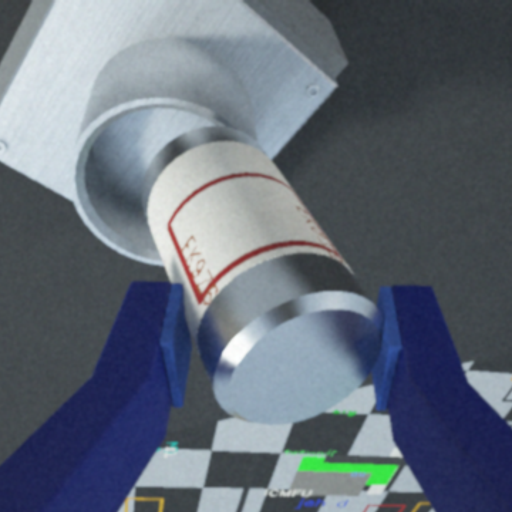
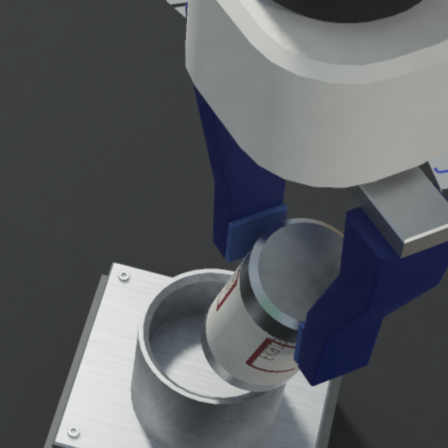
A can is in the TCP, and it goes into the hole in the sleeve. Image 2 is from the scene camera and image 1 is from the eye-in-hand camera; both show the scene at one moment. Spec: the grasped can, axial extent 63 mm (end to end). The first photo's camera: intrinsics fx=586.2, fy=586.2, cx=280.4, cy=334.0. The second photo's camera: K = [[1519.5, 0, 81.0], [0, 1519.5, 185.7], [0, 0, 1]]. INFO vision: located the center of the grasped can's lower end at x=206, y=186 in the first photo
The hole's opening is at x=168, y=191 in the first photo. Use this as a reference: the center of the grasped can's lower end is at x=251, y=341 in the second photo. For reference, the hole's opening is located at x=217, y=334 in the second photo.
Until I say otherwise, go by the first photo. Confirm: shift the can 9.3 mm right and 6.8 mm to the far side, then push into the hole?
No. That move goes the wrong way. Swing the can's rear end 15° left, pivoting on its leading end. Move the can 9.3 mm left and 6.8 mm to the far side. Then slide it straight in.

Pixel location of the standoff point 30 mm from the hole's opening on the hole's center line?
x=164, y=265

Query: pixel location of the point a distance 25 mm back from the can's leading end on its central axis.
x=238, y=245

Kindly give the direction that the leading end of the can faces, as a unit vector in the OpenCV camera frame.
[-0.36, -0.67, 0.65]

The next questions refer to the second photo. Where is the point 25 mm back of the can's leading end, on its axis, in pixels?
x=272, y=316

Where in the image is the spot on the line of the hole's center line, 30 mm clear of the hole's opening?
x=228, y=280

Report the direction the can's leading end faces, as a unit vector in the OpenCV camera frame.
[-0.15, 0.39, 0.91]

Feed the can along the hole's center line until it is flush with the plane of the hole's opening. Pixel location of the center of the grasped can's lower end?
x=248, y=354

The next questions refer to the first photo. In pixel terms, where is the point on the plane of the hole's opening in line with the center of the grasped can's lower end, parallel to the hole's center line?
x=206, y=170

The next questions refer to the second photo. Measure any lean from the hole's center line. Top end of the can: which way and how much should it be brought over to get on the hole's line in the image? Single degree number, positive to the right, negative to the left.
-9°
